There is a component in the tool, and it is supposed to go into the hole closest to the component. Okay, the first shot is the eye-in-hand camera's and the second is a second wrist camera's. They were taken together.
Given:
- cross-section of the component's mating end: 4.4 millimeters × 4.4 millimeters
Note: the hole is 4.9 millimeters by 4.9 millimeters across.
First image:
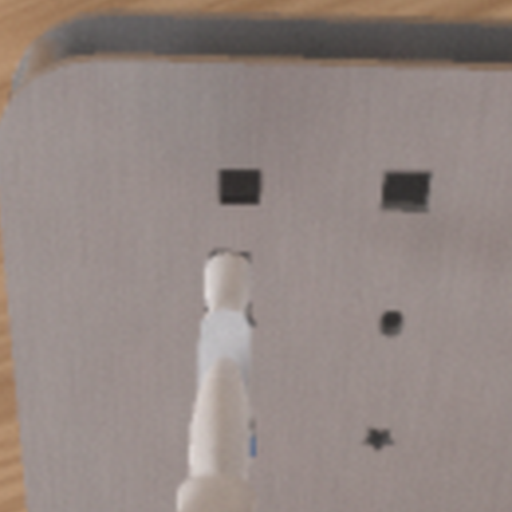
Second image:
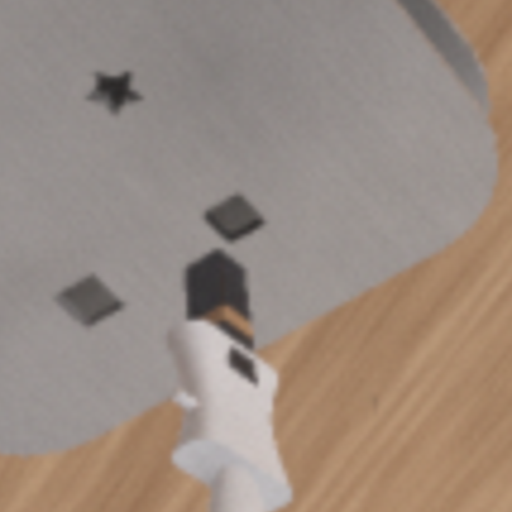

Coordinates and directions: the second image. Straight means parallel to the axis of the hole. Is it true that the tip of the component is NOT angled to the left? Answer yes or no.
no
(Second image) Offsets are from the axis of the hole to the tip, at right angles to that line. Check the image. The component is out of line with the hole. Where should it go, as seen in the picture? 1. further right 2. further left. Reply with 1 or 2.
1
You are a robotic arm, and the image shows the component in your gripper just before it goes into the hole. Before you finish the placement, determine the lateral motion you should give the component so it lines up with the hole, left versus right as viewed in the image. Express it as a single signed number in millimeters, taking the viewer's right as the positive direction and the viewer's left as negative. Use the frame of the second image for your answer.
+1.5 mm
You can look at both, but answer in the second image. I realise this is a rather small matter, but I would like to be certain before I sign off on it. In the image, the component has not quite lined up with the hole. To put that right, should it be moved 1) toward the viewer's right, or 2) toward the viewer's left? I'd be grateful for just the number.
1
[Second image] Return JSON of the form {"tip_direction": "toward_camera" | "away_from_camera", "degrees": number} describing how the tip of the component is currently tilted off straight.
{"tip_direction": "toward_camera", "degrees": 9}
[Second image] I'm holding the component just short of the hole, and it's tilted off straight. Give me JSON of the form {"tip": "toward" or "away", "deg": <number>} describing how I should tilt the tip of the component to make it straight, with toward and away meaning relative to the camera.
{"tip": "away", "deg": 9}
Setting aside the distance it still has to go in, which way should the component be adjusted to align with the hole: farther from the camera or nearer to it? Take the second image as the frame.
Farther
